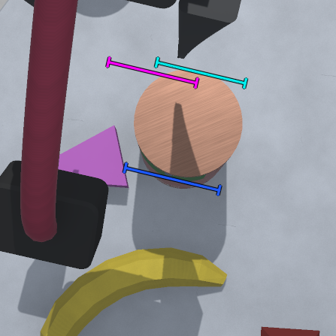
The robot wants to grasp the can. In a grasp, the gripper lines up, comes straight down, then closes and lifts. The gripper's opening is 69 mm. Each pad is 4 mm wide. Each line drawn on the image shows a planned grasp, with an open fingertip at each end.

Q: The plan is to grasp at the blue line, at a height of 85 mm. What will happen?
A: It slips out as the fingers close.
